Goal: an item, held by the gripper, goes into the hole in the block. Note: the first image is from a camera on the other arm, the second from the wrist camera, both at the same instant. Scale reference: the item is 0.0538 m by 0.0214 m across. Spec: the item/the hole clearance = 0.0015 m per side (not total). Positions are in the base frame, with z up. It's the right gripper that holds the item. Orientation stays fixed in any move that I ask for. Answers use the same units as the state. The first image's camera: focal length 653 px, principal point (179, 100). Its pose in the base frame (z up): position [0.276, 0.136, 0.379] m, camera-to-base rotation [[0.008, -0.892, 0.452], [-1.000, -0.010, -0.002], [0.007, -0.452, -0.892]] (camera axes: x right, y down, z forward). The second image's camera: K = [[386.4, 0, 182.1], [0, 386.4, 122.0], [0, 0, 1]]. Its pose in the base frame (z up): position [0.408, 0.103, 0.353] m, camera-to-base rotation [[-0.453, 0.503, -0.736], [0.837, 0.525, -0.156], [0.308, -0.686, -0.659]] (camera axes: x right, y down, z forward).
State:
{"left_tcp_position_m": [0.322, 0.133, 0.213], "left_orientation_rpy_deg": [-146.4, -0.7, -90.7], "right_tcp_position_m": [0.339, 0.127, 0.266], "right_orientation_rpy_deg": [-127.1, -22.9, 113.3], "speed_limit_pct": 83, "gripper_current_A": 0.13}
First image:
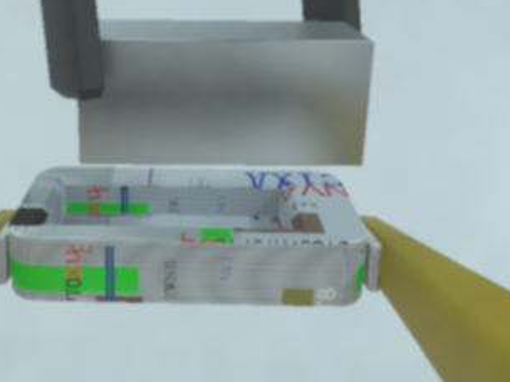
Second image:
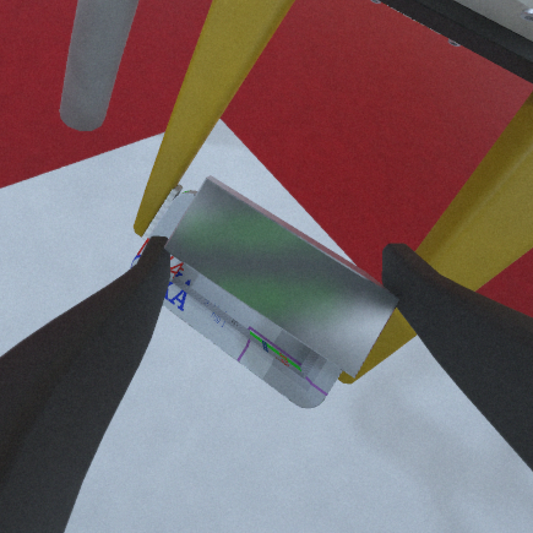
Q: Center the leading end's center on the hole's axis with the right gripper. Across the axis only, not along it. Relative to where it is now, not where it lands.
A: [0.014, 0.010, -0.015]
